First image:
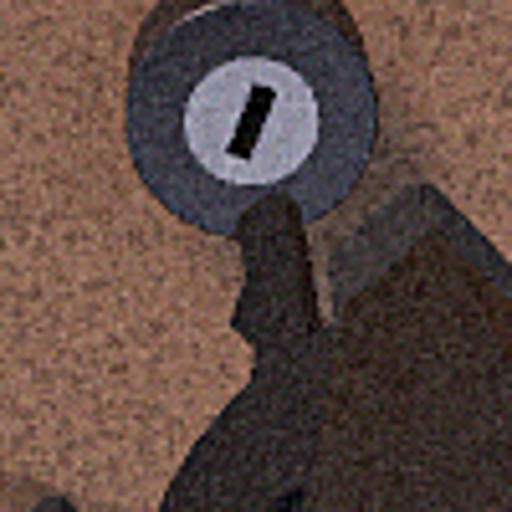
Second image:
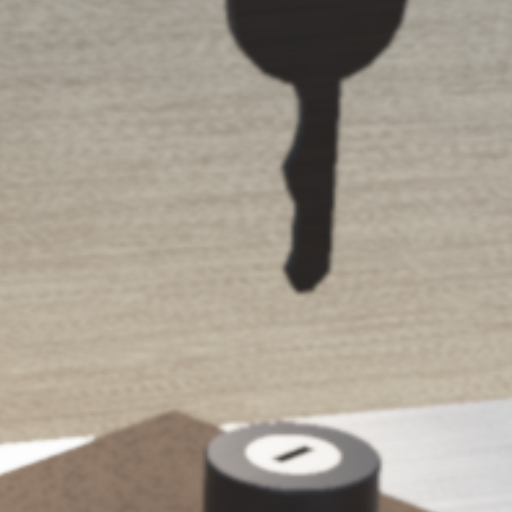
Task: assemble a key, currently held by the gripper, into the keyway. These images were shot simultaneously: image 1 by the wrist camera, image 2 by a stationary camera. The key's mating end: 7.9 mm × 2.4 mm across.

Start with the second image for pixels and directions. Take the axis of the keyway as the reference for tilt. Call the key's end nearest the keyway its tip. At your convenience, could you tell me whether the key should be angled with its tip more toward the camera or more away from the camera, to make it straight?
Toward
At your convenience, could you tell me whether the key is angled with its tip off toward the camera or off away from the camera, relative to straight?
Away
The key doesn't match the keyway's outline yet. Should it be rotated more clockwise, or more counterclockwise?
It should be rotated more counterclockwise.
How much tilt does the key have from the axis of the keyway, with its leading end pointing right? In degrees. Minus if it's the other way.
0.0
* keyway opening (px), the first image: [251, 122]
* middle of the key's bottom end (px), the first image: [259, 213]
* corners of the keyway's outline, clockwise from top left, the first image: [253, 82], [278, 90], [249, 161], [225, 153]
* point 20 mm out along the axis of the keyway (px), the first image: [258, 191]
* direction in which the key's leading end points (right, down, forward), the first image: [0.01, -0.48, 0.88]
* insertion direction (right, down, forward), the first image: [0.03, -0.43, 0.90]
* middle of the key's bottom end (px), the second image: [301, 289]
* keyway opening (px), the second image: [293, 454]
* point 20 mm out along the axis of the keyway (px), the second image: [300, 328]
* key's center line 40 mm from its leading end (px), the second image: [315, 26]
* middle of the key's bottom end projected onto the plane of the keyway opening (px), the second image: [293, 454]
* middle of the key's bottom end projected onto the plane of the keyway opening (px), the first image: [251, 121]
